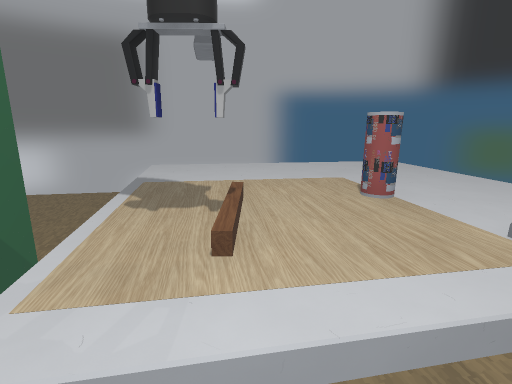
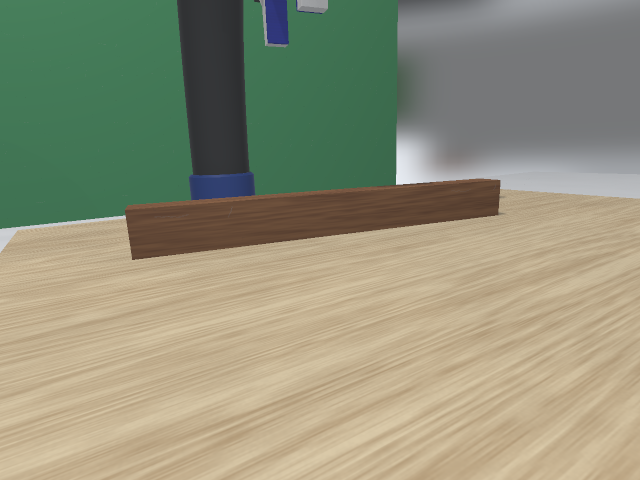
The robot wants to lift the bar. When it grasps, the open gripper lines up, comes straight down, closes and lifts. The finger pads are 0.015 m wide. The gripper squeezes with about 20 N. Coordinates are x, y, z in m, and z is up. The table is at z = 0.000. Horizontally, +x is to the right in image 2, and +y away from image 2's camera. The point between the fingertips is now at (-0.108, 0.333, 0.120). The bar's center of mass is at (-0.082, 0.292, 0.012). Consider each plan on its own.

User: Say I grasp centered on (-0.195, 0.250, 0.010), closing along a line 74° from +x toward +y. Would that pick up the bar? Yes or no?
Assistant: No

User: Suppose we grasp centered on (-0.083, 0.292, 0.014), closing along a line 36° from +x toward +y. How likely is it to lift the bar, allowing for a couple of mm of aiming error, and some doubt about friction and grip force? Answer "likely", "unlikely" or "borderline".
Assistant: unlikely

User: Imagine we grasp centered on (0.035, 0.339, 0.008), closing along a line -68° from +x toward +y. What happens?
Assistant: The fingers miss it, and close on air.

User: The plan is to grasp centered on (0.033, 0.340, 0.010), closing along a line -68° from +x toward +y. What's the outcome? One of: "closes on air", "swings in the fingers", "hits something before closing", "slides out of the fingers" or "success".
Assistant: closes on air

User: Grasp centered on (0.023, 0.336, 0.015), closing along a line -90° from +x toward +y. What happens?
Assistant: It slips out as the fingers close.

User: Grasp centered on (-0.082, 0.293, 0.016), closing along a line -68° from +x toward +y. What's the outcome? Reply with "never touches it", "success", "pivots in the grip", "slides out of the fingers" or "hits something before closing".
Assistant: success
